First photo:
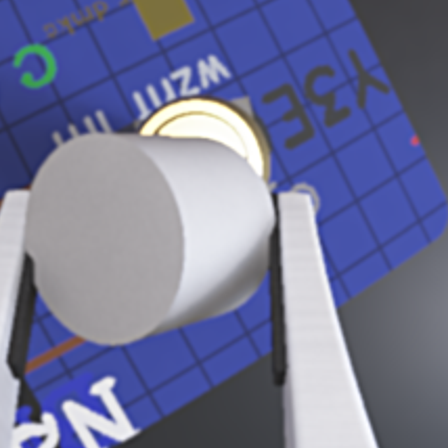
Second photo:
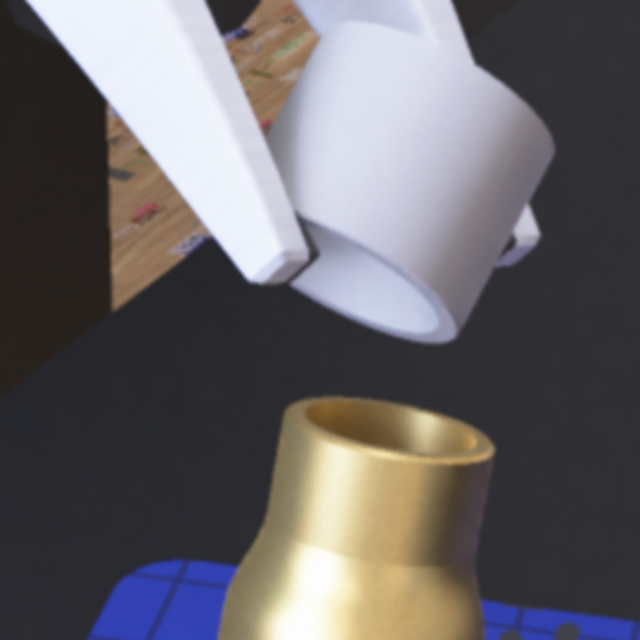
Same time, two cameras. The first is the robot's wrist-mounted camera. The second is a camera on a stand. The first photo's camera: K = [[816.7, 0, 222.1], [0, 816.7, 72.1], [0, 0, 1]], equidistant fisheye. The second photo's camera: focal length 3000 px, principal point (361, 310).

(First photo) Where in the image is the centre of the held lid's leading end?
(196, 226)

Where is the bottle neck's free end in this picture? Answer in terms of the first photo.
(195, 164)

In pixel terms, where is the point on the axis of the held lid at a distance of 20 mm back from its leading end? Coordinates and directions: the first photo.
(114, 237)

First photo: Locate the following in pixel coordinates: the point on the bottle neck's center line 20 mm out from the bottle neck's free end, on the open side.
(191, 163)

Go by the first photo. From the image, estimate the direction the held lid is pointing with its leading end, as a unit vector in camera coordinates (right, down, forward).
[0.54, 0.07, 0.84]

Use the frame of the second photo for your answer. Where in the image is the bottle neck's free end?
(390, 427)

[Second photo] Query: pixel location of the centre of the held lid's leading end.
(340, 274)

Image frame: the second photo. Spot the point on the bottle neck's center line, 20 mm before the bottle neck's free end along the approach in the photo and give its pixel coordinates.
(422, 248)

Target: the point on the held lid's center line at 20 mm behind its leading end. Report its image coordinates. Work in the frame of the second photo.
(423, 122)

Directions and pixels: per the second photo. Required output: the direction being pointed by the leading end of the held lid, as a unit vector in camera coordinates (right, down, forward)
[-0.46, 0.85, -0.27]

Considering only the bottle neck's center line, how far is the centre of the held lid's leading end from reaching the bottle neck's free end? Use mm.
15 mm

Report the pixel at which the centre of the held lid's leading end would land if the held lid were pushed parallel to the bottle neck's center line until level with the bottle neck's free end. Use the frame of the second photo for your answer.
(318, 402)

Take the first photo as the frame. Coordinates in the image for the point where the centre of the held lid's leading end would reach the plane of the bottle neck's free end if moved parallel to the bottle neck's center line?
(198, 220)

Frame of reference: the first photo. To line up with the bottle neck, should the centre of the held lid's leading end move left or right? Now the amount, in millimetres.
left, 1 mm

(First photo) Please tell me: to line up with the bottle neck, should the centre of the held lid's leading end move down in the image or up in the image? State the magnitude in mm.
up, 10 mm

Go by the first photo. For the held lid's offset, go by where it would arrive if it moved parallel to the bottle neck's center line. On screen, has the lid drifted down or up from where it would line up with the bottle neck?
Down
